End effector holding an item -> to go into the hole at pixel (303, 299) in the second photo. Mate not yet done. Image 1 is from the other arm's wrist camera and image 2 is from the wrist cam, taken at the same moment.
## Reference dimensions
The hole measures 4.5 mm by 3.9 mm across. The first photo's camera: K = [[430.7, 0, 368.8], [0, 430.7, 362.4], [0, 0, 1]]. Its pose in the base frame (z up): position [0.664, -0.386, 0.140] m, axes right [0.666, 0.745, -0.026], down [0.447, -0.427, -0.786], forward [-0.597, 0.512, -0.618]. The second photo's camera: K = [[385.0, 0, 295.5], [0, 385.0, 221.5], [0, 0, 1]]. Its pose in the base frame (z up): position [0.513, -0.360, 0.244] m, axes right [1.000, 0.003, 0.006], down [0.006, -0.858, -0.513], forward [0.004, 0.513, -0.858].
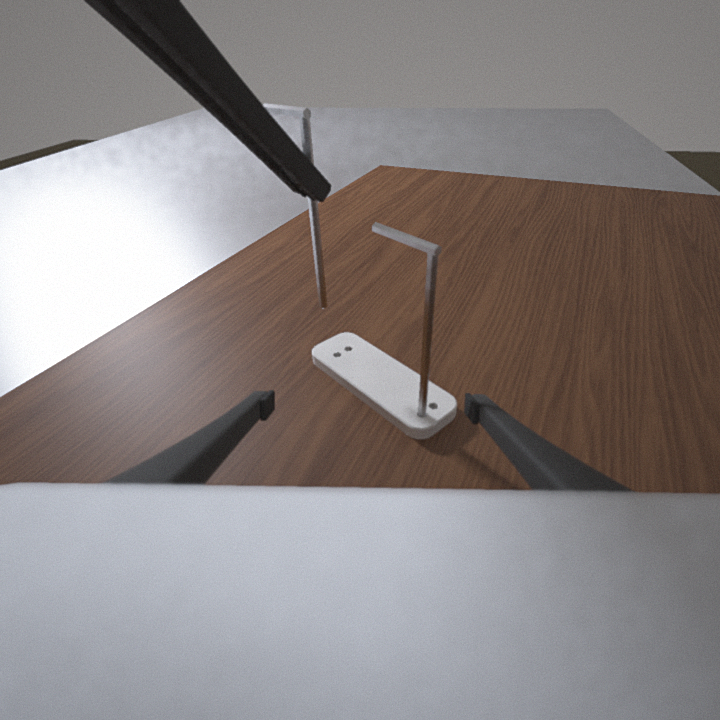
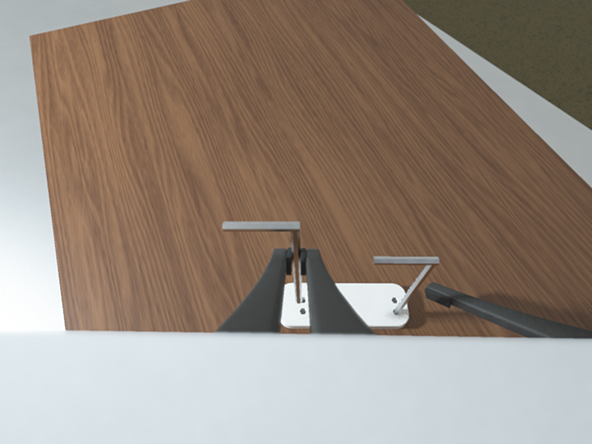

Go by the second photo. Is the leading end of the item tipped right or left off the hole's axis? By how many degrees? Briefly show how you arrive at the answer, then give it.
Leading end at (298, 301)
50 mm back along its center line: (296, 261)
If it were straight, that would be at (300, 263)
The difference has a component of 3.6 px left
At about 2.2 px/mm, that's 3.6 / 2.2 = 1.6 mm
Its top leans asin(1.6 / 50) = 2° that way, so its leading end points right
=> 2° right

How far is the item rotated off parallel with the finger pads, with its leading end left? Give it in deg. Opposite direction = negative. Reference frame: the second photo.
-2

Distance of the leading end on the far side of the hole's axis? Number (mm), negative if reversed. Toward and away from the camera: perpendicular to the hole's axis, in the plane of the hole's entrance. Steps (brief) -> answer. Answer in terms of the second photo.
The second photo: leading end at (298, 301), hole at (303, 299)
The first photo: leading end at (323, 306), hole at (348, 348)
Let g be the gap along the axis, d the offset away from the second photo's camera, and s the offset to the right in the second photo
s ≈ -2.6 mm
In the second photo it looks -0.8 mm out along the axis: 0.33 g + 0.94 d + 0.01 s = -0.8
In the first photo it looks 20.7 mm out along the axis: 0.81 g + 0.33 d - 0.49 s = 20.7
Solving: g = 28.4 mm, d = -10.8 mm
=> -10.8

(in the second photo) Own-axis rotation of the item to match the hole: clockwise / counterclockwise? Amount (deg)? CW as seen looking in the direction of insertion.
Can't tell exactly from this view: probably between 19° clockwise and 20° counterclockwise. A closer look or another angle would help.

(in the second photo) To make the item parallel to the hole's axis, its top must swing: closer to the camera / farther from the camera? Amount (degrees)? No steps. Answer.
1° closer

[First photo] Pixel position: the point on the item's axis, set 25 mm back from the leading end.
(318, 256)

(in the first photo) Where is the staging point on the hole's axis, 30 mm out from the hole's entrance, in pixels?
(344, 298)

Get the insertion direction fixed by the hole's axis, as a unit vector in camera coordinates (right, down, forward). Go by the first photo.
[0.03, 0.79, 0.62]

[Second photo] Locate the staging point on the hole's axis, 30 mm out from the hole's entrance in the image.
(304, 282)

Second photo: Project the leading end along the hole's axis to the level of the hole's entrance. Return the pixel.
(298, 316)

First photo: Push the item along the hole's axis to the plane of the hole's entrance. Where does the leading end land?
(328, 354)

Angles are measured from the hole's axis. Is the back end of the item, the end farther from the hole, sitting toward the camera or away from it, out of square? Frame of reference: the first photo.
Away from it

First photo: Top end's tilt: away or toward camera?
away
